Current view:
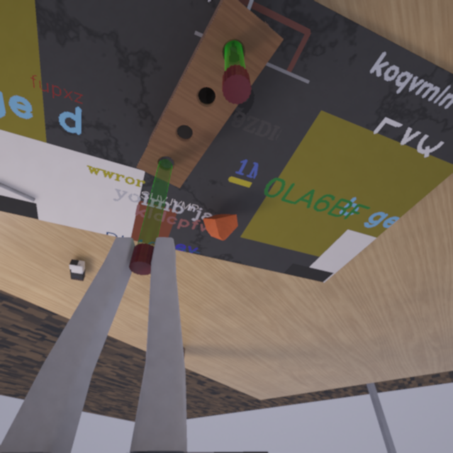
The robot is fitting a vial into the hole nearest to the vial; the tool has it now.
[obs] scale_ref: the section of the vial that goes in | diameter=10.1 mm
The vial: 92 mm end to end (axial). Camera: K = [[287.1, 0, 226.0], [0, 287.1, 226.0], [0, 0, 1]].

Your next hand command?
It's lined up and straight, so guide it straight in.

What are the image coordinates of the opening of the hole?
(166, 163)

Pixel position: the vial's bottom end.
(165, 164)

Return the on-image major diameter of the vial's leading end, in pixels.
13

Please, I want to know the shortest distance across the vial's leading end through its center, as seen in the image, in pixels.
10

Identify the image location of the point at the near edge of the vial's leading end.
(166, 159)

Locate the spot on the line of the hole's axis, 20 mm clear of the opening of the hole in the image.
(162, 180)

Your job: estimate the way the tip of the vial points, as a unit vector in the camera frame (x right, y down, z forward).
[-0.01, -0.73, 0.68]

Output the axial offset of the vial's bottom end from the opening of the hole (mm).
1.2

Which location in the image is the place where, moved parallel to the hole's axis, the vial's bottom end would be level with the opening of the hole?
(166, 163)

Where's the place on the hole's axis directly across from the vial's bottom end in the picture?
(166, 164)

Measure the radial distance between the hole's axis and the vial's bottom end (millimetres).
0.3
